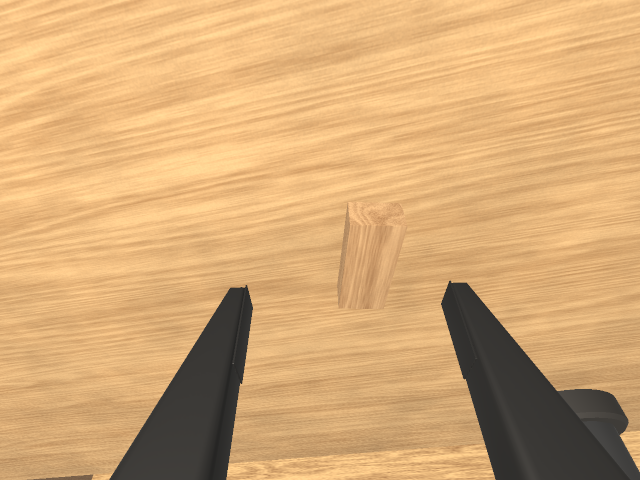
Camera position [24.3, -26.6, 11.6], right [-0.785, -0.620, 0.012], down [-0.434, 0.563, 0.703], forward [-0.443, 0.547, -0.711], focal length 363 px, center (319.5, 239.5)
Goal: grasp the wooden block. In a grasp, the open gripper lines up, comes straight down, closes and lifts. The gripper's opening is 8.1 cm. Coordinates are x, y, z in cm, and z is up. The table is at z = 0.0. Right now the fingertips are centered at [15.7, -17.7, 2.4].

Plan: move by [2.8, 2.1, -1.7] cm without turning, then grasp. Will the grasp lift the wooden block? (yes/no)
no
